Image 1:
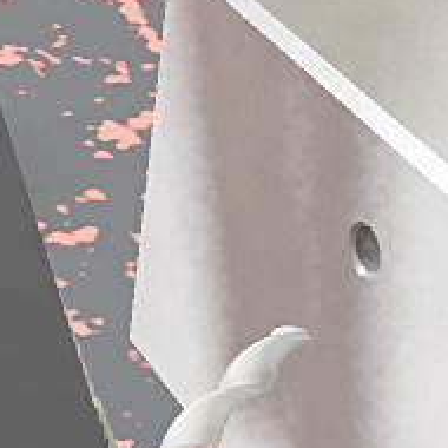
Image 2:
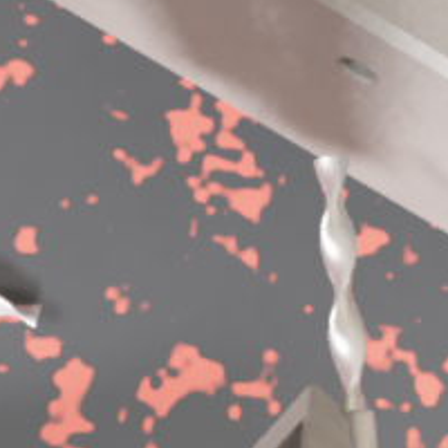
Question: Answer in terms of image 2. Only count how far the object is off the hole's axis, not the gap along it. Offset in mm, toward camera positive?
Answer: -7.6 mm
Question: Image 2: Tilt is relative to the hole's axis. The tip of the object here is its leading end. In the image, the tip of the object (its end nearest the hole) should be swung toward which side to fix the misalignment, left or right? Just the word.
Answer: right
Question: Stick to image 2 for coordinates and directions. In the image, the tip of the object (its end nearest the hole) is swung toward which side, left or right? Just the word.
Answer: left
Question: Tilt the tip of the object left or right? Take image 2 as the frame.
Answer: Right
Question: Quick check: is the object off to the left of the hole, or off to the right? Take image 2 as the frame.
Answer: It's off to the right.
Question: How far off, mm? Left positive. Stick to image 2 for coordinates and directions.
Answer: -2.8 mm
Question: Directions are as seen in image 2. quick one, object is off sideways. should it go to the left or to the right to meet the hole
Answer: to the left
